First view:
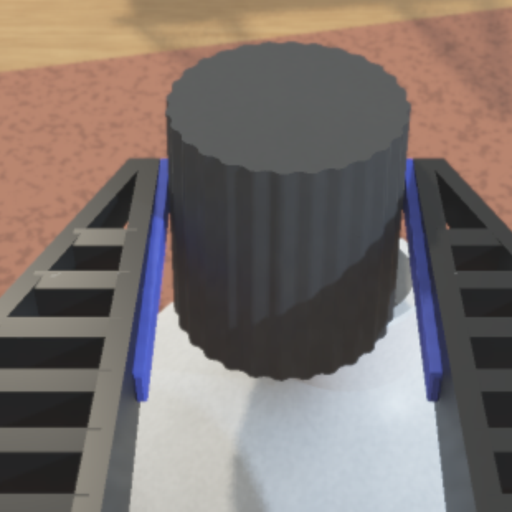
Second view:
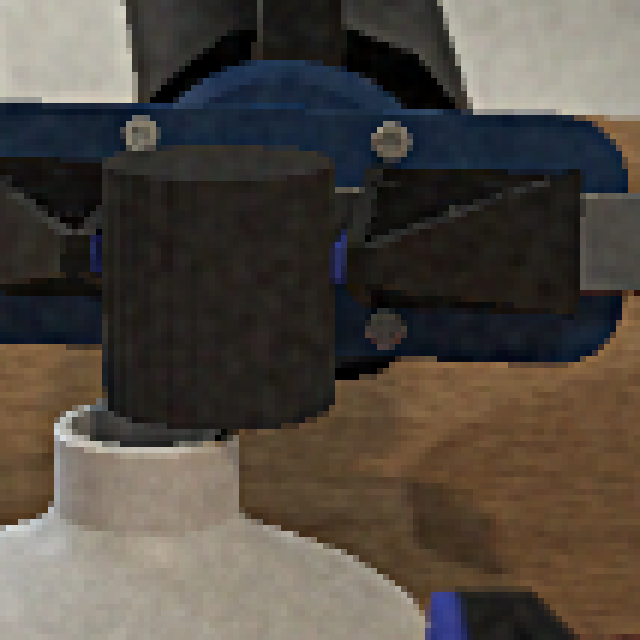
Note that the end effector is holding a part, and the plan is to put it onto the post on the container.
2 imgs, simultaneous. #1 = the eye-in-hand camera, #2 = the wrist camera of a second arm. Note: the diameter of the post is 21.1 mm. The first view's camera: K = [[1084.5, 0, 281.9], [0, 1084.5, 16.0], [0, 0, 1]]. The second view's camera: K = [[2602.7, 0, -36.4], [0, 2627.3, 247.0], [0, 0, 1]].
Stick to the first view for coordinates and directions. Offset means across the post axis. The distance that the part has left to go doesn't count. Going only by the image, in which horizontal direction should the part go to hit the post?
Rightward
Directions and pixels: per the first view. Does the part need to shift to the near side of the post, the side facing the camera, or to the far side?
far
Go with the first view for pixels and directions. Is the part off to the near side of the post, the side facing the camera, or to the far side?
near
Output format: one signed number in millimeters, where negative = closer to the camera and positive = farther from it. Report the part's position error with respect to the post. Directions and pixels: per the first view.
-6.3
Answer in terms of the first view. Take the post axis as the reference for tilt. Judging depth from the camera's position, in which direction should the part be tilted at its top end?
Away from the camera's position
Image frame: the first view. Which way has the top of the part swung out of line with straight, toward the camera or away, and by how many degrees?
Toward the camera, 2°
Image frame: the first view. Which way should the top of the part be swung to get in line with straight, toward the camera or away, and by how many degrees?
Away from the camera, 2°
